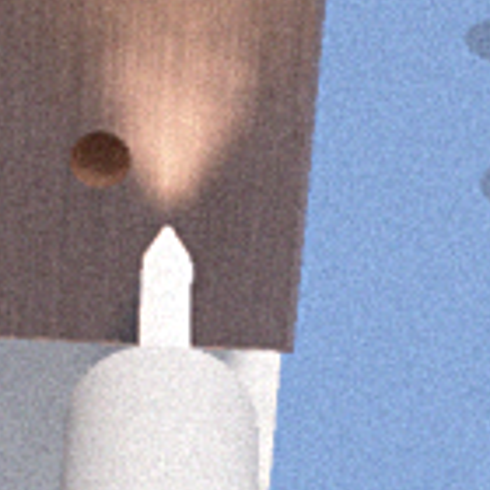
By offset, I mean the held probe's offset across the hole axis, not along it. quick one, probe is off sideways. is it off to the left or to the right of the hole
to the right
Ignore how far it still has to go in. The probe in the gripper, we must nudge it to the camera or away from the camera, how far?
To the camera, 3.8 mm.
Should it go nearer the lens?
Yes
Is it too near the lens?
No
